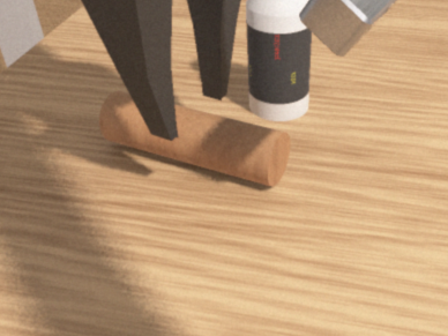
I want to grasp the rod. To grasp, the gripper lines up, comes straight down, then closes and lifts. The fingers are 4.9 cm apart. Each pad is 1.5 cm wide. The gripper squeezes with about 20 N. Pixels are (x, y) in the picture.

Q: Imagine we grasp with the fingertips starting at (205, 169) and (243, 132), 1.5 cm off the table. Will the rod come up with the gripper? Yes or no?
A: Yes
